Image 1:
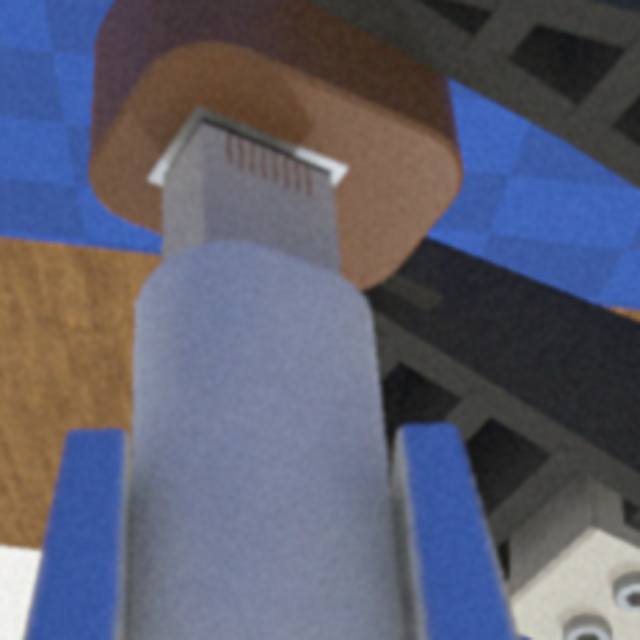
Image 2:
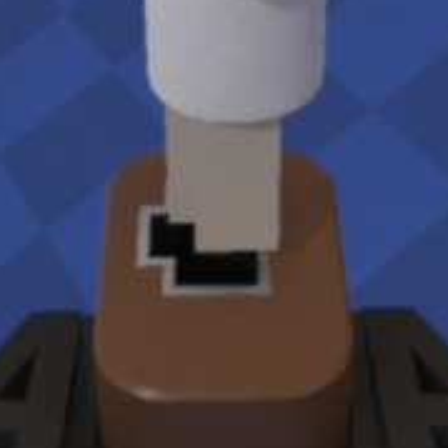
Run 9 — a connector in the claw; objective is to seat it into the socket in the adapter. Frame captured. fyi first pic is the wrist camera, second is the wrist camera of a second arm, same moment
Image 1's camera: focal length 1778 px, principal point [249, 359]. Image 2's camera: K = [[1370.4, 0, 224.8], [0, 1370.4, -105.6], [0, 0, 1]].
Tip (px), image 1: [247, 175]
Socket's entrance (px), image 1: [247, 173]
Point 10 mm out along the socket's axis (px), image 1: [251, 260]
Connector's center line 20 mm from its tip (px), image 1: [255, 364]
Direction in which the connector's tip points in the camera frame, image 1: [-0.03, -0.73, 0.68]
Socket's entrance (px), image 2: [216, 234]
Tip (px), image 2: [235, 203]
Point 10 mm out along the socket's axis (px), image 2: [214, 141]
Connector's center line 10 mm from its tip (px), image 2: [235, 108]
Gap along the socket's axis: 2.5 mm
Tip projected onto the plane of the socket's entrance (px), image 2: [235, 225]
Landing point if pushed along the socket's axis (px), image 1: [246, 154]
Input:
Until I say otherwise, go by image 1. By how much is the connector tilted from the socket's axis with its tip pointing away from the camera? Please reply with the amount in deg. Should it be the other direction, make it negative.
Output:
0
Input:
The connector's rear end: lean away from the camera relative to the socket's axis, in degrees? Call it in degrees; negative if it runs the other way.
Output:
0
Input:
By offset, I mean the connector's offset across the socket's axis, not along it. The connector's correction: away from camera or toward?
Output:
Away from the camera.
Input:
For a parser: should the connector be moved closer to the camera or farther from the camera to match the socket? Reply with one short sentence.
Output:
It should be moved farther from the camera.
